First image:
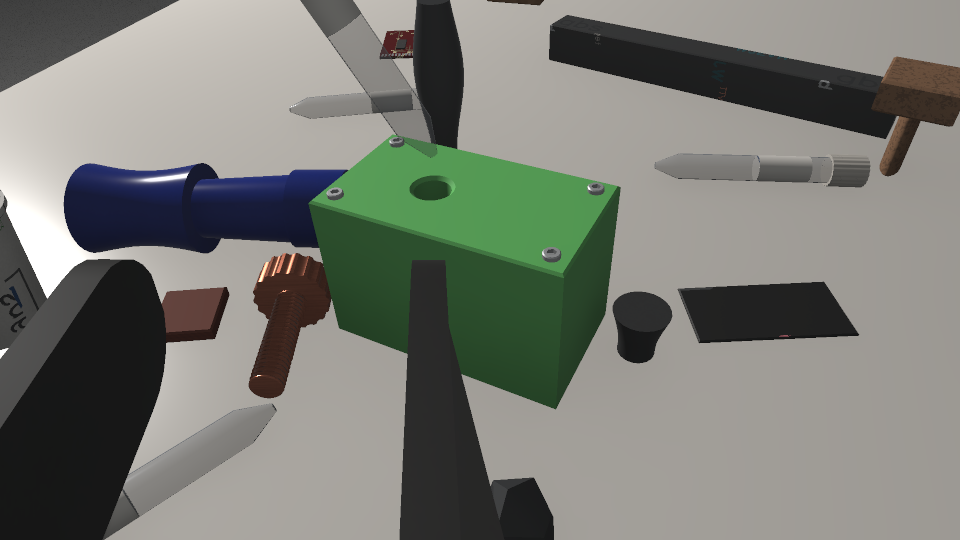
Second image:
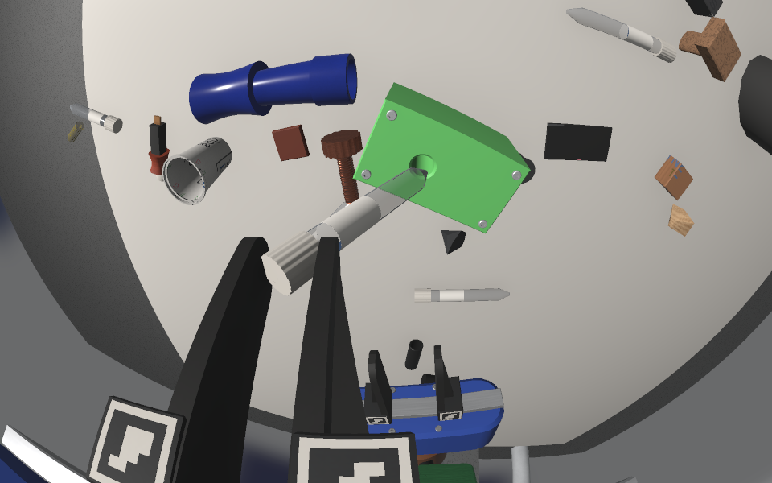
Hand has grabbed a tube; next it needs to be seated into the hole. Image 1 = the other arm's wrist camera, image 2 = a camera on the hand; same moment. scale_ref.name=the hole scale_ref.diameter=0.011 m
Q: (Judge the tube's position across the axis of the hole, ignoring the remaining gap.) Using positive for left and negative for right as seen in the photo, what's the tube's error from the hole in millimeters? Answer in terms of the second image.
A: -1.0 mm

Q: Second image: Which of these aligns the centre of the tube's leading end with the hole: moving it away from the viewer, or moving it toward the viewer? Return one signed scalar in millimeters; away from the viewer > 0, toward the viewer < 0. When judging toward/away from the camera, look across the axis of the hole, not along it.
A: 1.6

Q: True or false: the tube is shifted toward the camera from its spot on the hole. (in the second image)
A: True

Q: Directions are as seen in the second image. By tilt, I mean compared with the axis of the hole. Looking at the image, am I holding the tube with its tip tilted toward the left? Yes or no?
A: No

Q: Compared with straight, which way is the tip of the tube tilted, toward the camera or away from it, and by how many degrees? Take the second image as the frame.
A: Away from the camera, 4°

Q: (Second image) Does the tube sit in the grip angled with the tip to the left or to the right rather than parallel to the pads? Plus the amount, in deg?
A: right, 38°
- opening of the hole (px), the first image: (432, 187)
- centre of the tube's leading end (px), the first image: (433, 154)
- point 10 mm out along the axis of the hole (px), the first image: (429, 156)
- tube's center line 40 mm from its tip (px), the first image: (344, 26)
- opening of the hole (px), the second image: (422, 166)
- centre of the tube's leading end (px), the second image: (425, 172)
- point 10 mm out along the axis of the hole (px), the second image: (422, 176)
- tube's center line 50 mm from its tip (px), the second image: (351, 222)
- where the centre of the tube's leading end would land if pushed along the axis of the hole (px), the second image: (424, 163)
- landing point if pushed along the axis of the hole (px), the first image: (436, 184)

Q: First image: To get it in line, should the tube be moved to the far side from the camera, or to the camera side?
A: To the camera side, 1.4 mm.
